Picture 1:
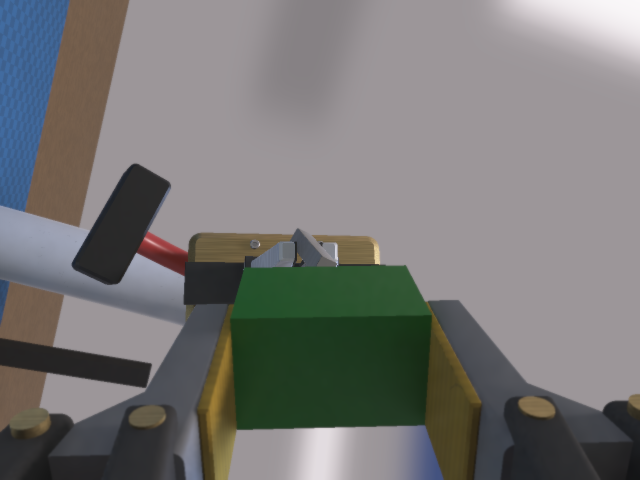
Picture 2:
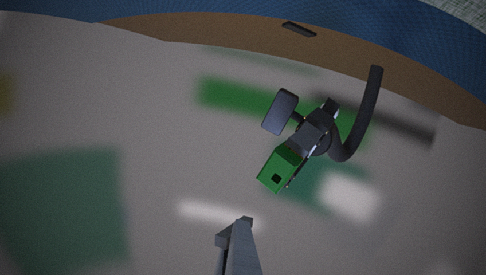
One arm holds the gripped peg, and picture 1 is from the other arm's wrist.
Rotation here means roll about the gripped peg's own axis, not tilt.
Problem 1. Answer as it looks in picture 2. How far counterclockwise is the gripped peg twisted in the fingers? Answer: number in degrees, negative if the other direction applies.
27
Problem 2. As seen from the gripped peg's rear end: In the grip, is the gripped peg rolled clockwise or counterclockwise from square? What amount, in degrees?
27° counterclockwise
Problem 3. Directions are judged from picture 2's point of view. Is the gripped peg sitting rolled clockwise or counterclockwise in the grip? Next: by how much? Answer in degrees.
27° counterclockwise
